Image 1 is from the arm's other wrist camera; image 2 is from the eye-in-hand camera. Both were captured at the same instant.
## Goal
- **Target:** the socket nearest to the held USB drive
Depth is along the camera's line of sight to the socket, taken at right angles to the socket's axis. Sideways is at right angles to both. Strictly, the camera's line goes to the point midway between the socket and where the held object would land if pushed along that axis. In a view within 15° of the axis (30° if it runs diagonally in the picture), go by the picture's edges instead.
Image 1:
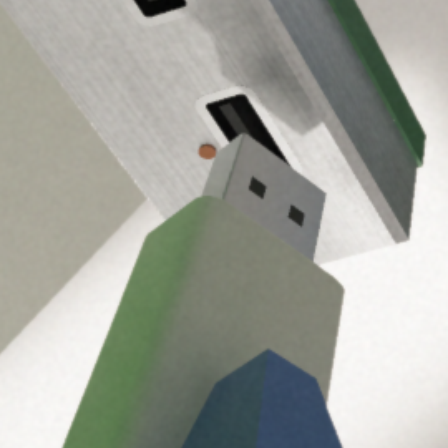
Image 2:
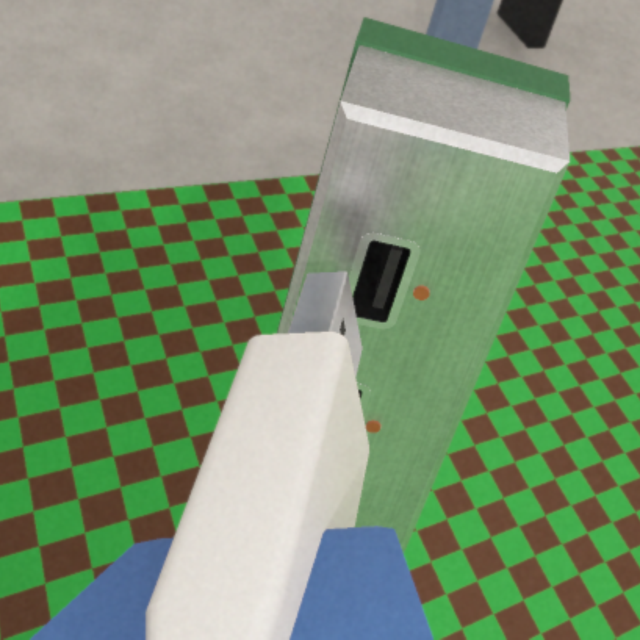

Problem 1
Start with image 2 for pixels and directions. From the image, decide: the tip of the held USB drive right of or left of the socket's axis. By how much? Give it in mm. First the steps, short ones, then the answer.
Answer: Tip at (335, 311), socket at (378, 282)
Gap along the axis ≈ 6.5 mm
Pushed straight in, it lands at (345, 272)
Its miss has a component of 34.7 px left
Scale that way ≈ 8.51 px/mm
Offset = 34.7 / 8.51 = 4.1 mm
Final answer: Left, 4.1 mm
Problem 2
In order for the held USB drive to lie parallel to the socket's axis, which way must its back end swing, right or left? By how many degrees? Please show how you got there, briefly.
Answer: Tip at (335, 311)
30 mm back along its center line: (265, 564)
If it were straight, that would be at (272, 565)
The difference has a component of 6.8 px left
At about 12.23 px/mm, that's 6.8 / 12.23 = 0.6 mm
Its back end leans asin(0.6 / 30) = 1° that way, so its tip points right
Final answer: Right, 1°
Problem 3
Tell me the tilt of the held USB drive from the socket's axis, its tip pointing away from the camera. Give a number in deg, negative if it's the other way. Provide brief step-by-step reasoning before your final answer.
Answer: If it were straight, the held USB drive would be seen about 45° from end-on
It's seen about 45° from end-on
Its back end leans 45 - 45 = 0°
Final answer: 0
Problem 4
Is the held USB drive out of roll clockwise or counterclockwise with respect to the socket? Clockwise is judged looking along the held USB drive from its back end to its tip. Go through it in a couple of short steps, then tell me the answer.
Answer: Across its tip, its midline runs from (315, 312) to (355, 310)
Matched to the socket, that would run from (315, 307) to (355, 315)
So it's rolled about 21° counterclockwise
Final answer: Counterclockwise
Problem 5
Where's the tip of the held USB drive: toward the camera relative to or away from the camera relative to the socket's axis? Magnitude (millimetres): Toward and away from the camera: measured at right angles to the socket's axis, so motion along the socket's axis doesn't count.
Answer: Toward, 0.7 mm
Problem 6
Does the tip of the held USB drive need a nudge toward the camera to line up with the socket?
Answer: No
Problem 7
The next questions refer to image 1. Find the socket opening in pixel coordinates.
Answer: (250, 138)
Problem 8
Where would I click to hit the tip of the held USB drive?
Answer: (272, 172)
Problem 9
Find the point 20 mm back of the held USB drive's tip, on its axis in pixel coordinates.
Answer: (229, 333)
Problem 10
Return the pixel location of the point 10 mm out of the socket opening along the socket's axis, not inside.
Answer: (227, 204)
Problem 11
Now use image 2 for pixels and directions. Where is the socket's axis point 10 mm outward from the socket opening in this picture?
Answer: (366, 344)
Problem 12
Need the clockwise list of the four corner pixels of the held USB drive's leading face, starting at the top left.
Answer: (306, 271), (347, 269), (363, 348), (324, 350)
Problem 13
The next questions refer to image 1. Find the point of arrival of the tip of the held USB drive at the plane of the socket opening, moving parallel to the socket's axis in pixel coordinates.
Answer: (284, 131)
